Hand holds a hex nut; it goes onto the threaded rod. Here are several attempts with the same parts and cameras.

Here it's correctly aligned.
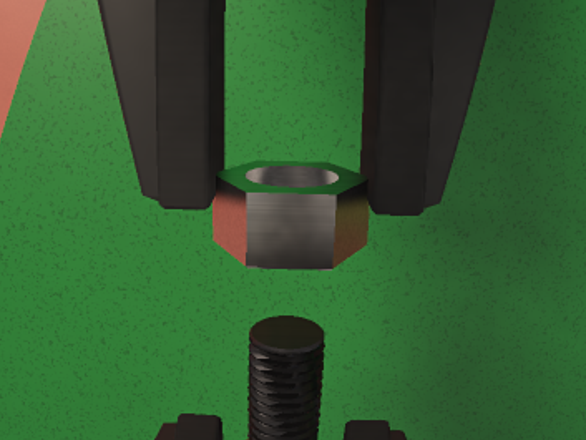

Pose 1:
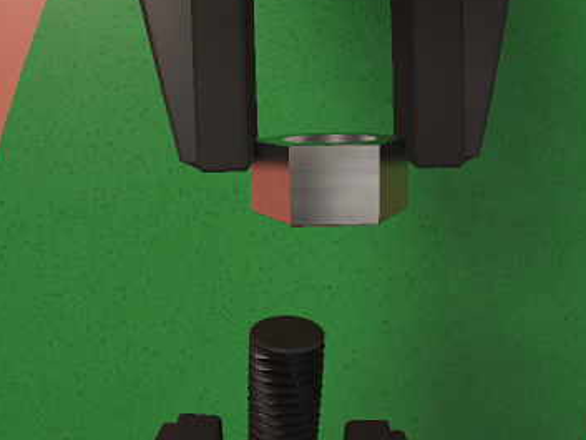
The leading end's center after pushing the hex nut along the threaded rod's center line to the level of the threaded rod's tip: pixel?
(323, 332)

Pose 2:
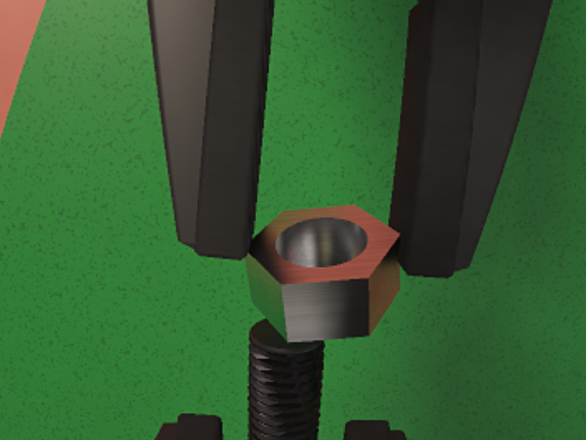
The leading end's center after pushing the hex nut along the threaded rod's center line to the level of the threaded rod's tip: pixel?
(323, 331)

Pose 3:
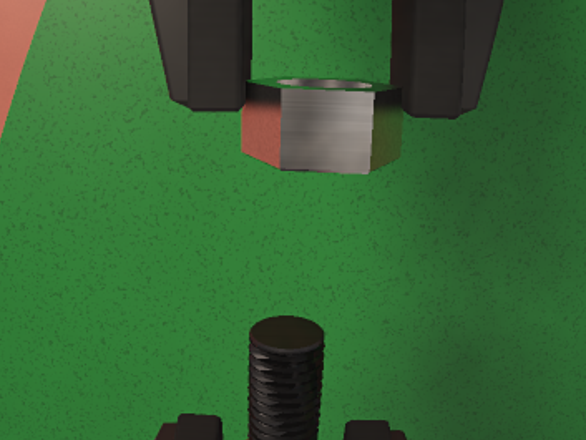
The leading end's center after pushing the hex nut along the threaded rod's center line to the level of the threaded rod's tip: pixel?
(313, 330)

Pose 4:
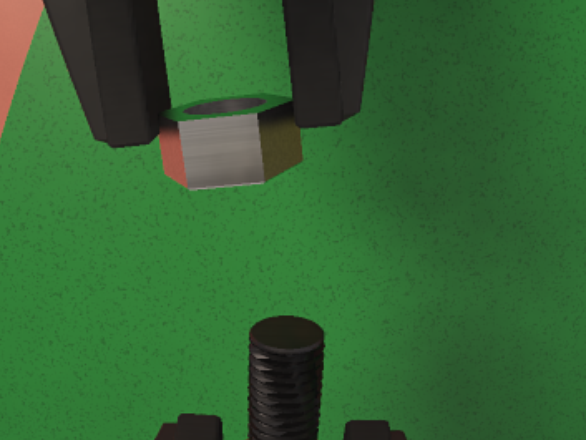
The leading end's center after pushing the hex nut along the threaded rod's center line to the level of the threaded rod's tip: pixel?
(233, 299)

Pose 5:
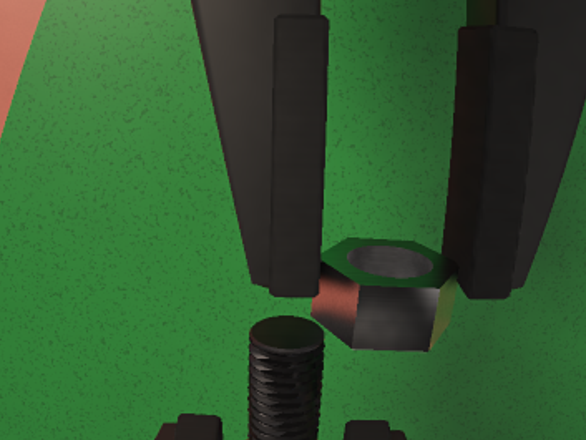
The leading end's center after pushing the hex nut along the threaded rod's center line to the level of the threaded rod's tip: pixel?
(380, 328)

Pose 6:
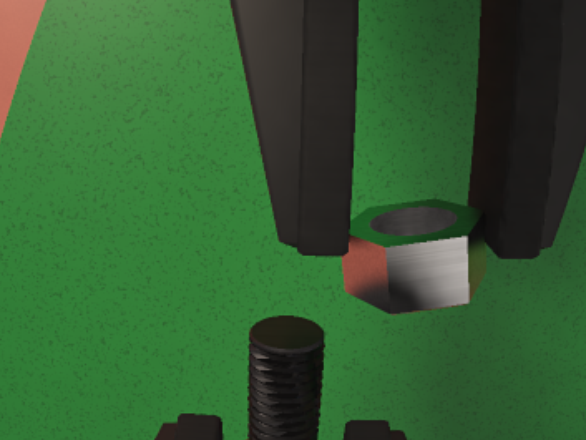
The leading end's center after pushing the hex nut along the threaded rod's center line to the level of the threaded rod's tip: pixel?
(412, 328)

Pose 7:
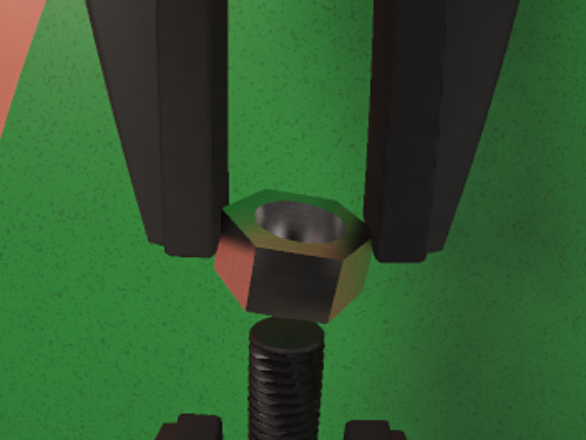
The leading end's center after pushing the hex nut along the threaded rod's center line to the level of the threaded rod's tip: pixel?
(286, 331)
